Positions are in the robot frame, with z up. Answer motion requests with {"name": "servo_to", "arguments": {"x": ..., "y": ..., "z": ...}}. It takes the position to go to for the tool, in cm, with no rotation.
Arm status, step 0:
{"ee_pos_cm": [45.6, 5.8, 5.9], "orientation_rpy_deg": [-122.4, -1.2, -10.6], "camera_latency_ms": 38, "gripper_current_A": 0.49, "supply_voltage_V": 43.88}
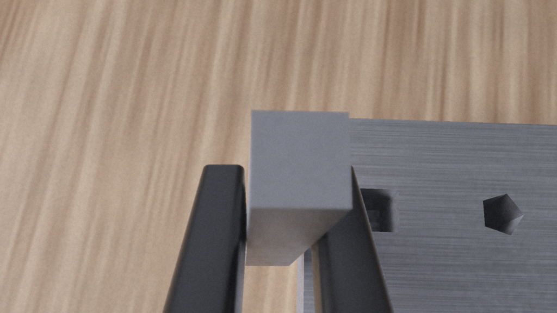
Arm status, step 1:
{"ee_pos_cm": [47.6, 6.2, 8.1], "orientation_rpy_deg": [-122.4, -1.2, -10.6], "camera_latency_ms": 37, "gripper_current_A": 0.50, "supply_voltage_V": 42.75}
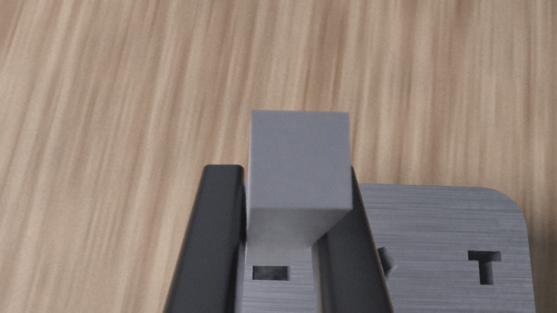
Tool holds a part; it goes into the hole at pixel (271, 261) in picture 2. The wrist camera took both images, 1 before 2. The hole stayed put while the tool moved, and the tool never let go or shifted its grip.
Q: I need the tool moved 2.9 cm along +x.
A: {"name": "servo_to", "arguments": {"x": 50.5, "y": 6.2, "z": 8.1}}

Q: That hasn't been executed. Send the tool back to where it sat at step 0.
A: {"name": "servo_to", "arguments": {"x": 45.6, "y": 5.8, "z": 5.9}}
